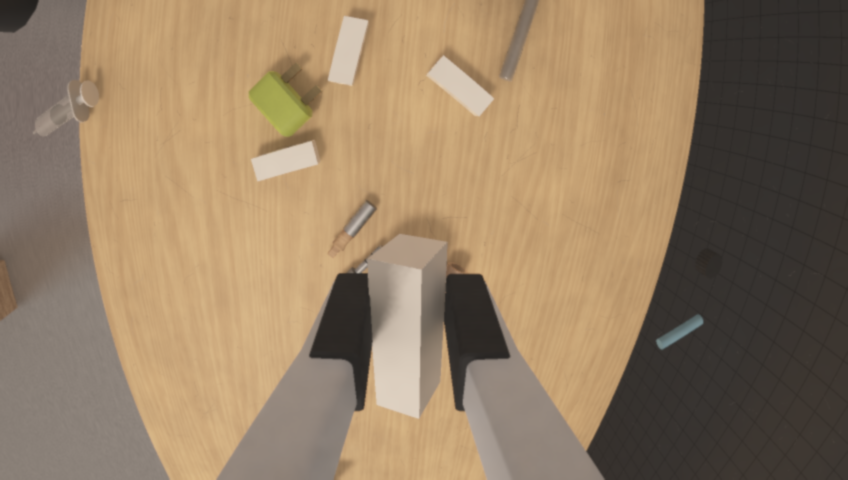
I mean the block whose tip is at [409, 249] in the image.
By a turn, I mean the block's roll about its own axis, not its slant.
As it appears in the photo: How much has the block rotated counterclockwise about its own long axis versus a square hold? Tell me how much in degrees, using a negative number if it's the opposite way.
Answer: -24
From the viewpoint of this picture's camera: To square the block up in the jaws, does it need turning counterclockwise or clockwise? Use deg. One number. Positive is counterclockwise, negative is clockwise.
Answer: +24
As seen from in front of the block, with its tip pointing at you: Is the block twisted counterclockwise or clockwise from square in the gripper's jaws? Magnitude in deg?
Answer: 24 degrees clockwise
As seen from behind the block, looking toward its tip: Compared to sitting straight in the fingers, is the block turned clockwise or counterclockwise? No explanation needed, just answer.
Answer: counterclockwise
